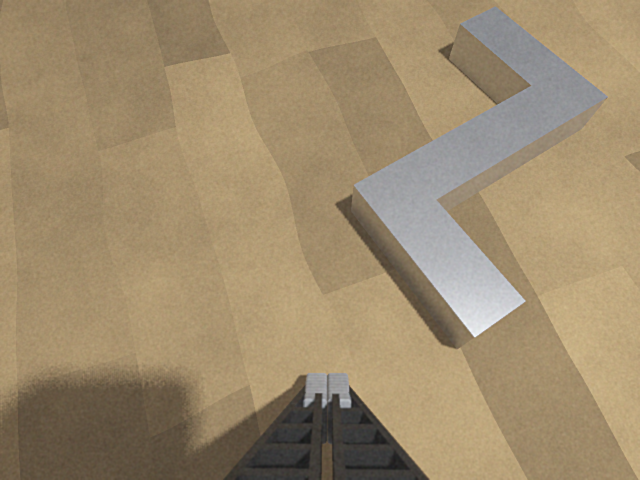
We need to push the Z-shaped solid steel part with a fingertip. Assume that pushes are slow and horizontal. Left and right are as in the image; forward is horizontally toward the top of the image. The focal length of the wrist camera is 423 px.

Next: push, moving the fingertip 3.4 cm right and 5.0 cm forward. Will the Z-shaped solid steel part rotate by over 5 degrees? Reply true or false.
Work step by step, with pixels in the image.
The push goes from (327, 392) to (417, 252).
In the image, it goes mostly up.
The center of mass is at (478, 154). Projected to the push's height, it's at (475, 160).
The push's line passes through the center of mass.
Pushing up, through the center of mass, slides it with almost no turn.
Answer: false
